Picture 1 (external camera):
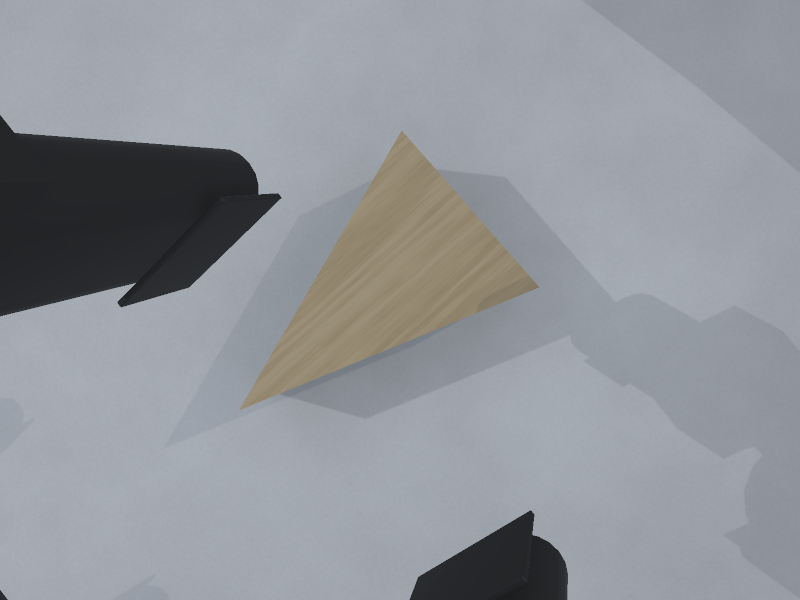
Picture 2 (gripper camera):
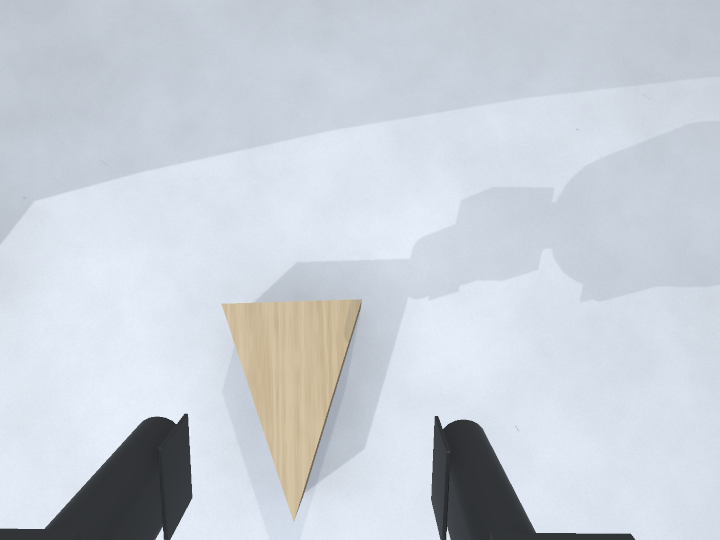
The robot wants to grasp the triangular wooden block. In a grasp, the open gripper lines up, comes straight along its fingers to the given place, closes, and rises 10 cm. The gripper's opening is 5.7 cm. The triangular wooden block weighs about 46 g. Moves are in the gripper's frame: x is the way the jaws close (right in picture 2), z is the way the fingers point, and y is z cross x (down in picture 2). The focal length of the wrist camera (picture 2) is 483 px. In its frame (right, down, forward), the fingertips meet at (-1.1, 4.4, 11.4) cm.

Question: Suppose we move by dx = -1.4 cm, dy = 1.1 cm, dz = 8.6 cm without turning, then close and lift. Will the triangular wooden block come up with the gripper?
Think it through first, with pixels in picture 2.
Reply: Open fingertips: (229, 364) and (367, 365)
Their height above the table: 1.6 cm
Way in: clear.
The fingers overlap it by 2.6 cm from their tips.
Width at the pads: 4.3 cm
Once gripped, the pads press on it about 20° from head-on.
Weight: about 46 g
Center of mass: (298, 369)
The pads can hold that.
Answer: Yes

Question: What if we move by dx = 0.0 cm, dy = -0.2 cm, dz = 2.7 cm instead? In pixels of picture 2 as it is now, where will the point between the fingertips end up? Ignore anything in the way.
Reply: (320, 399)

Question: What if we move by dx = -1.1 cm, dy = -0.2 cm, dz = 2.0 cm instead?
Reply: (280, 411)
